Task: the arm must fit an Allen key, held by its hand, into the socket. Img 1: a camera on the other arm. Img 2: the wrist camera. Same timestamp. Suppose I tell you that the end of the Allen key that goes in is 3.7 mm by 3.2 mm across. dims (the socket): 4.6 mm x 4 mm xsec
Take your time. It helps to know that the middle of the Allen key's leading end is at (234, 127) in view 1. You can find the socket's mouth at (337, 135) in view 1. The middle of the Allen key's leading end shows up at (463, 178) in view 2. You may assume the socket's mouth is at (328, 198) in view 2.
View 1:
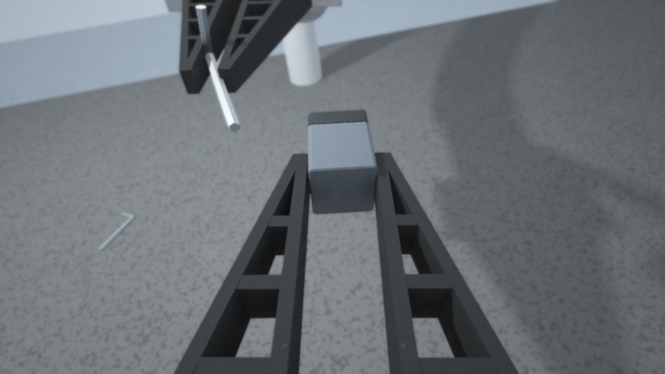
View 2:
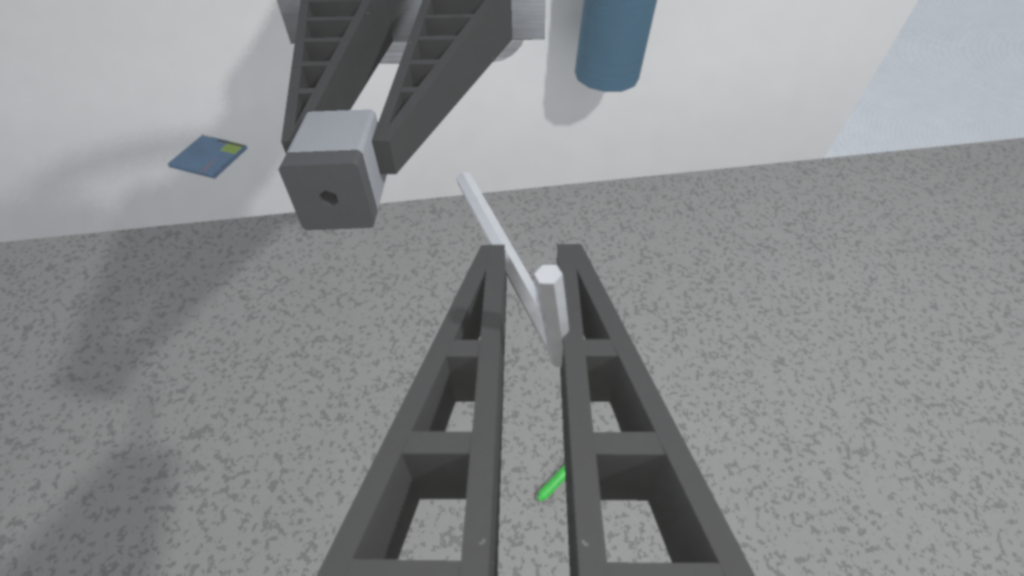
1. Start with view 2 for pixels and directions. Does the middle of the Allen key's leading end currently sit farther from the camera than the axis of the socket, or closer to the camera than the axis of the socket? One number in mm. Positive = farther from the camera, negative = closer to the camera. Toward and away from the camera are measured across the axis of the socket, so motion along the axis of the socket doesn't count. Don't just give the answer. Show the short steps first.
View 2: tip at (463, 178), socket at (328, 198)
View 1: tip at (234, 127), socket at (337, 135)
Let g be the gap along the axis, d the offset away from view 2's camera, and s the offset to the right in view 2
s ≈ 27.2 mm
In view 2 it looks -14.6 mm out along the axis: 0.64 g + 0.76 d - 0.13 s = -14.6
In view 1 it looks 5.3 mm out along the axis: 0.63 g - 0.74 d - 0.24 s = 5.3
Solving: g = 0.8 mm, d = -15.3 mm
So: -15.3
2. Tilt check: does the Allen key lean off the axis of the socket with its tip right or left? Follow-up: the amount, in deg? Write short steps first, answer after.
Tip at (463, 178)
50 mm back along its center line: (558, 348)
If it were straight, that would be at (449, 367)
The difference has a component of 98.1 px right
At about 6.3 px/mm, that's 98.1 / 6.3 = 15.6 mm
Its rear end leans asin(15.6 / 50) = 18° that way, so its tip points left
So: 18 degrees left
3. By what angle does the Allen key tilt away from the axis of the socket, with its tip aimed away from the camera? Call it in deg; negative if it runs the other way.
+7
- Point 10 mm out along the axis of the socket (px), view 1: (335, 116)
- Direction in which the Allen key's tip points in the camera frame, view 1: [0.38, 0.67, -0.63]
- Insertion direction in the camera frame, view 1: [0.05, 0.73, -0.68]
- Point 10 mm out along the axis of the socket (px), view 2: (318, 227)
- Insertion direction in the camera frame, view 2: [-0.02, -0.72, 0.69]
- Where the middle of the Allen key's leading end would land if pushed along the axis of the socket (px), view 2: (463, 176)
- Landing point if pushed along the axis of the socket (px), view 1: (234, 129)
